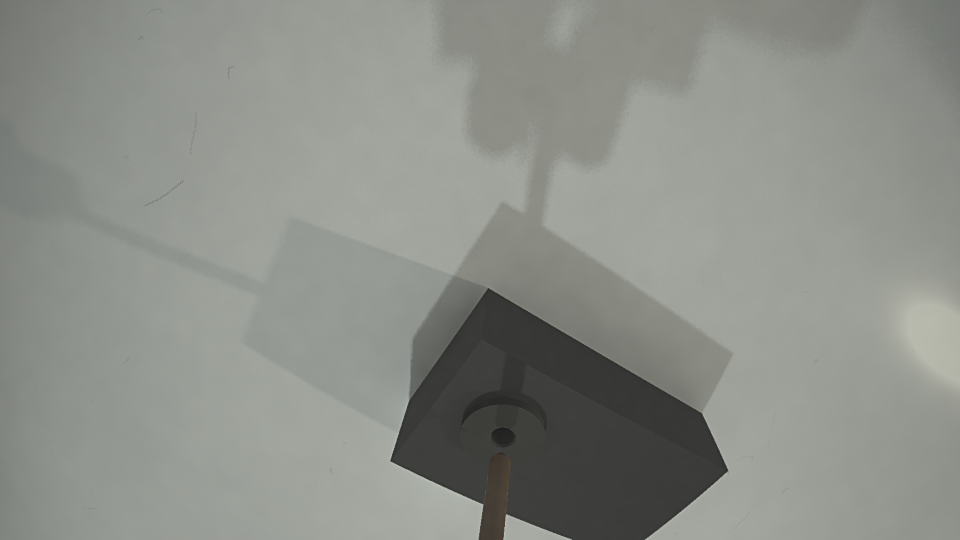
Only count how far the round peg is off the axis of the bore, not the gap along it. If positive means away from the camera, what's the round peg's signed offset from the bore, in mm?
+1 mm

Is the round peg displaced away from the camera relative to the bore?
Yes

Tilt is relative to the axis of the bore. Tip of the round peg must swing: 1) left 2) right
1

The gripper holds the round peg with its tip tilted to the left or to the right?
The tip is tilted to the right.
